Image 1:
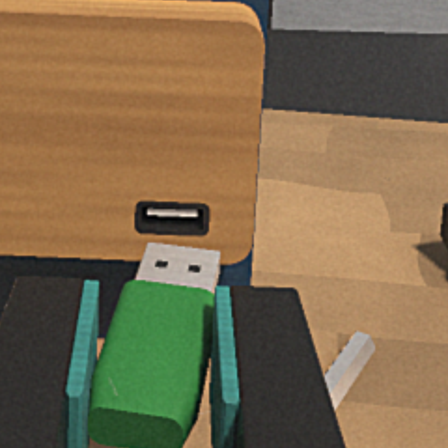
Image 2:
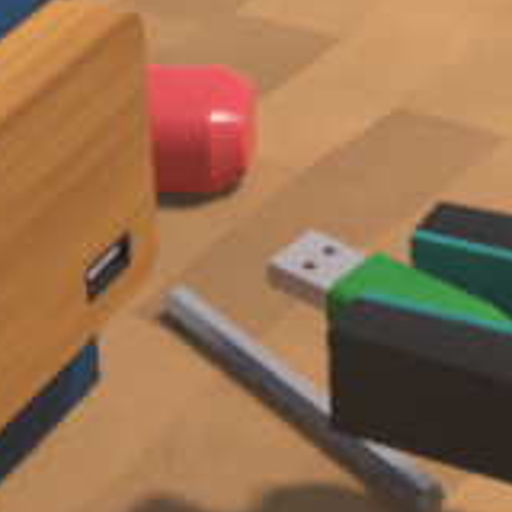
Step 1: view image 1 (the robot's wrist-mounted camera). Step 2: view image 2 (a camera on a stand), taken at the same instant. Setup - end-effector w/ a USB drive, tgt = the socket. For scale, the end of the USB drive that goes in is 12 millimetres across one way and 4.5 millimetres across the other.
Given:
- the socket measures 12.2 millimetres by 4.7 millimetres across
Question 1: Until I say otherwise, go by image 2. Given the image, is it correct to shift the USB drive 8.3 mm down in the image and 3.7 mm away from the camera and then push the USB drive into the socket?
No. Tilt the USB drive's back end 11° up in the image and 4° away from the camera, pivoting on its leading end. Then make that move, and guide it straight in.
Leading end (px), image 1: (183, 257)
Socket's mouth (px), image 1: (172, 218)
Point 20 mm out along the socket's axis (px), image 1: (171, 269)
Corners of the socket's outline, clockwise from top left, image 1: (141, 206), (204, 208), (202, 231), (140, 228)
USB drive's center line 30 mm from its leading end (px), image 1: (148, 384)
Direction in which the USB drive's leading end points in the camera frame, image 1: [0.19, -0.36, 0.91]
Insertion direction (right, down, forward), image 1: [0.03, -0.25, 0.97]
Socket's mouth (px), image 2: (108, 267)
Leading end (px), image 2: (288, 256)
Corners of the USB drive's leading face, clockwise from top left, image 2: (267, 260), (312, 227), (310, 251), (265, 284)
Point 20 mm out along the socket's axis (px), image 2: (217, 293)
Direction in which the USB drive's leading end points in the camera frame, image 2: [-0.78, -0.30, 0.54]
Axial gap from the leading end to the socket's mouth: 32.2 mm
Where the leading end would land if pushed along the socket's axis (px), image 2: (110, 214)
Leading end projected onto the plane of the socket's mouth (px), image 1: (182, 176)
